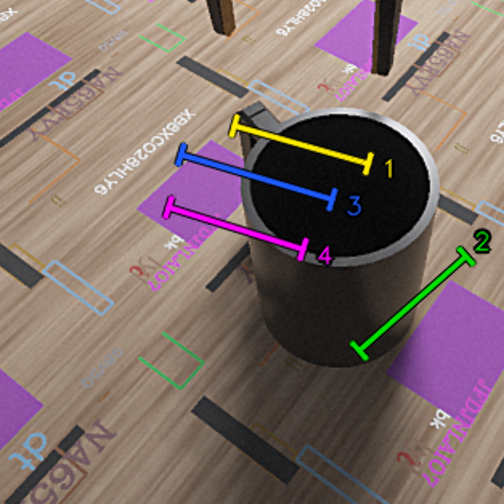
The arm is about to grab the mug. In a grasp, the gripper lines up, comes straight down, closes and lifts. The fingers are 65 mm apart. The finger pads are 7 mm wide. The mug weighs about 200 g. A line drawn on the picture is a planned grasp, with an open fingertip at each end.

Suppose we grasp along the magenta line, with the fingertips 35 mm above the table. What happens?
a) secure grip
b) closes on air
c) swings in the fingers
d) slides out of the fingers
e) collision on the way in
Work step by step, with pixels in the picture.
Open fingertips: (168, 207) and (303, 249)
Way in: clear.
The fingers overlap it by 52 mm from their tips.
Width at the pads: 3 mm
Once gripped, the pads press on it head-on.
Weight: about 200 g
Center of mass: (330, 240), 31 mm horizontally from the middle of where it's gripped
The pads can hold that.
Answer: a
